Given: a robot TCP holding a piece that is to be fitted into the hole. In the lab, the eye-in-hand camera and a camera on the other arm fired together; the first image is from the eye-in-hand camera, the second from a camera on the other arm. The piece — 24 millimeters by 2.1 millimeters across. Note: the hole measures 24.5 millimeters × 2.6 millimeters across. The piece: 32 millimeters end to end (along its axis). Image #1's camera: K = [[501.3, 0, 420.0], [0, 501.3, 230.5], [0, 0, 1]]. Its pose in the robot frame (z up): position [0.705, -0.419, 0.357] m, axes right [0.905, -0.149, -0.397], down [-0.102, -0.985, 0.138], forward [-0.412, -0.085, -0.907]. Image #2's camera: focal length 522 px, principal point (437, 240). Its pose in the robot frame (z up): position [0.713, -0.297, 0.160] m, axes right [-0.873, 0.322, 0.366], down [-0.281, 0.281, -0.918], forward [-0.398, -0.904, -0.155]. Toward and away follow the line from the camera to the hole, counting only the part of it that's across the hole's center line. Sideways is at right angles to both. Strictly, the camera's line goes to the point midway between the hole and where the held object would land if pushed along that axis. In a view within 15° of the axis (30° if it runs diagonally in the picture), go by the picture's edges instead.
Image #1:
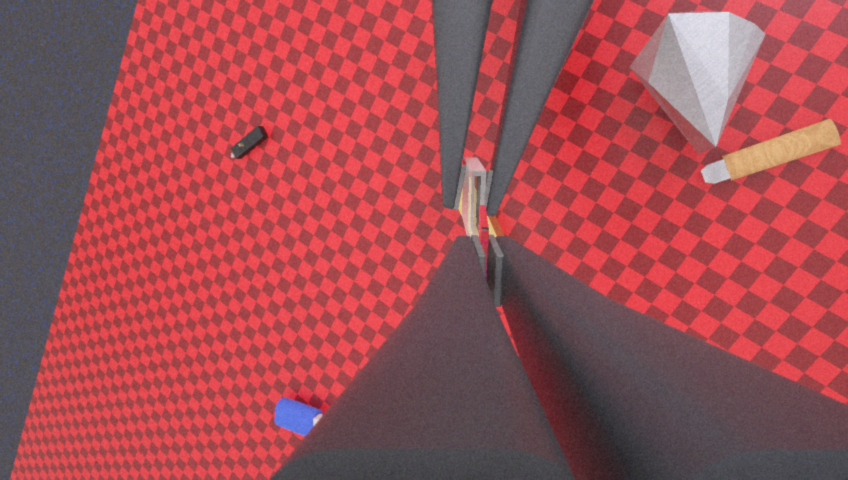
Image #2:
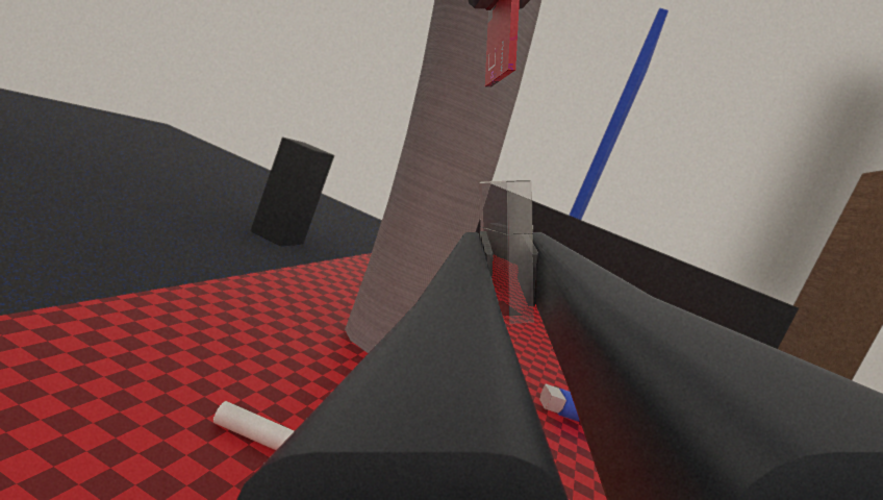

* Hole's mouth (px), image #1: (476, 205)
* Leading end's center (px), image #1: (481, 237)
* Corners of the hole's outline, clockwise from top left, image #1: (474, 175), (481, 175), (478, 234), (472, 233)
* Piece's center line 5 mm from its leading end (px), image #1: (481, 241)
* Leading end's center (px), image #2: (499, 79)
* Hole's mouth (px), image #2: (503, 181)
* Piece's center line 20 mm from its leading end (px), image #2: (502, 7)
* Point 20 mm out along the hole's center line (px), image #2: (501, 109)
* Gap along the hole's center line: 29.1 mm
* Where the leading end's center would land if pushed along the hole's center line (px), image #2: (501, 181)
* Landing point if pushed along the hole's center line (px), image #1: (474, 217)
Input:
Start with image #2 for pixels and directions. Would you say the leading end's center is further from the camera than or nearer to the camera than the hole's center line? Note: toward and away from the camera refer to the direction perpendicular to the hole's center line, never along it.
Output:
Further
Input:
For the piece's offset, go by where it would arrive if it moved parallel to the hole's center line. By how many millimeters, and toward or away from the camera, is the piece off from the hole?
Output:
5.0 mm away from the camera.
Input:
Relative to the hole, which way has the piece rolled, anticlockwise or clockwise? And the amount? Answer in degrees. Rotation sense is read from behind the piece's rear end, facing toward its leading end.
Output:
0.0°
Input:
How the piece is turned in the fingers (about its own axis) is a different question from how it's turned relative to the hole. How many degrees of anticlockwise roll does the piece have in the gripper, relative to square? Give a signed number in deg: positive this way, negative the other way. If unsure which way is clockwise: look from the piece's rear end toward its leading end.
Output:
0.0
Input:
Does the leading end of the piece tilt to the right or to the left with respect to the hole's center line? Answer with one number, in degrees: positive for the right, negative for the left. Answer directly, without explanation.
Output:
-4.1
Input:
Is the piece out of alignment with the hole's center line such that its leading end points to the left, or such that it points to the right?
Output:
Left
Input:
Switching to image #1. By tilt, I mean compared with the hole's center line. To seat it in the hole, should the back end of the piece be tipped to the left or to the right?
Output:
right
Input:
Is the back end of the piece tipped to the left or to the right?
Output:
left
